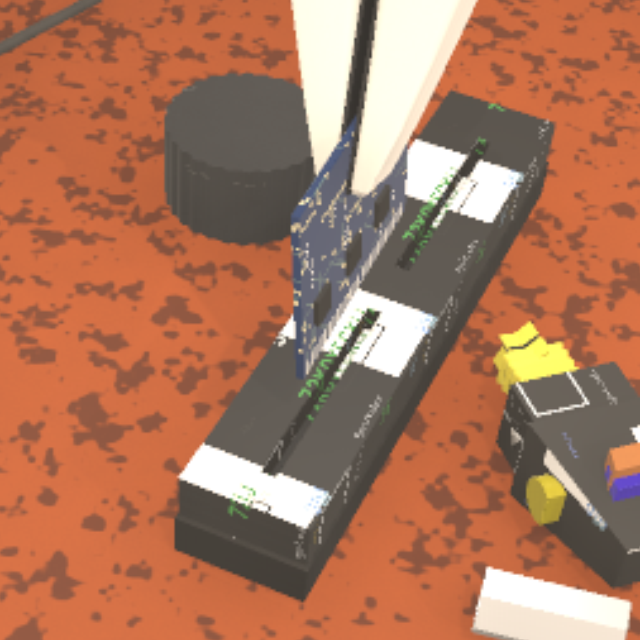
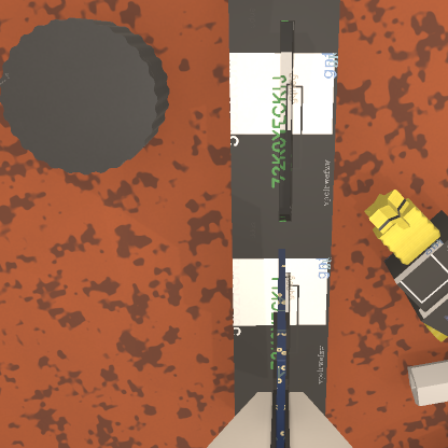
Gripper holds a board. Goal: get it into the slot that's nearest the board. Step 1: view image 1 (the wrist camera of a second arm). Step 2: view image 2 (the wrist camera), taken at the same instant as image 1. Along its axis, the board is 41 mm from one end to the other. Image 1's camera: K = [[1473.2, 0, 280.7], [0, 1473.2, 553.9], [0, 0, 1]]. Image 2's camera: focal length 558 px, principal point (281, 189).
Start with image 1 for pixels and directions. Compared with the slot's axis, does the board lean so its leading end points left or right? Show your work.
Leading end at (352, 290)
30 mm back along its center line: (354, 173)
If it were straight, that would be at (368, 165)
The difference has a component of 13.2 px left
At about 5.51 px/mm, that's 13.2 / 5.51 = 2.4 mm
Its tail end leans asin(2.4 / 30) = 5° that way, so its leading end points right
Answer: Right
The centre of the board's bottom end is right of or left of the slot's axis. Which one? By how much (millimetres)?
Right, 3.4 mm
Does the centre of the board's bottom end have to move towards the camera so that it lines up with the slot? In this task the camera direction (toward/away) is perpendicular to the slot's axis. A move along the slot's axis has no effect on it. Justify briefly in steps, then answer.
Image 1: leading end at (352, 290), slot at (324, 387)
Image 2: leading end at (280, 334), slot at (283, 355)
Let g be the gap along the axis, d the offset away from image 1's camera, and s the offset to the right in image 1
s ≈ 3.4 mm
In image 1 it looks 19.6 mm out along the axis: 0.71 g + 0.7 d - 0.01 s = 19.6
In image 2 it looks -5.4 mm out along the axis: 0.53 g - 0.82 d - 0.21 s = -5.4
Solving: g = 13.4 mm, d = 14.4 mm
Answer: Yes
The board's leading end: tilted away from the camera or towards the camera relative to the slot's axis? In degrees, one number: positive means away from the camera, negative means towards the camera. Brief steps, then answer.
Leading end at (352, 290)
30 mm back along its center line: (354, 173)
If it were straight, that would be at (368, 165)
The difference has a component of 9.3 px towards the camera
At about 3.38 px/mm, that's 9.3 / 3.38 = 2.8 mm
Its tail end leans asin(2.8 / 30) = 5° that way, so its leading end points away from the camera
Answer: 5
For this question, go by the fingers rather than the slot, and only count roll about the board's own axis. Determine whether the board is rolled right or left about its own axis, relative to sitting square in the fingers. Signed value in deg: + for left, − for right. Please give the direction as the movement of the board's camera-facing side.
0
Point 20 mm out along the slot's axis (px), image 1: (332, 312)
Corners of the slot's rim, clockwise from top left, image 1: (367, 307), (381, 312), (275, 476), (260, 470)
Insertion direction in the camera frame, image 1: [-0.06, 0.62, 0.78]
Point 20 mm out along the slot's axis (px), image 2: (287, 398)
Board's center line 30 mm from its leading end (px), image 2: (280, 421)
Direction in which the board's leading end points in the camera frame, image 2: [0.00, -0.37, 0.93]
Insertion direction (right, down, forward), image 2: [-0.04, -0.27, 0.96]
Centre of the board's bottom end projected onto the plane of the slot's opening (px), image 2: (278, 309)
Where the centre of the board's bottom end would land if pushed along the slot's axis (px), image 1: (346, 340)
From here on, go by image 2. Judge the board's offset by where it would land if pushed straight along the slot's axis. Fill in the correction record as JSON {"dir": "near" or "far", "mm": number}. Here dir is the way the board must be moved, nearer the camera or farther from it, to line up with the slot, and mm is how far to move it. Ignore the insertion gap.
{"dir": "far", "mm": 14.8}
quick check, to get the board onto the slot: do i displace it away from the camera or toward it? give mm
away from the camera, 14.8 mm
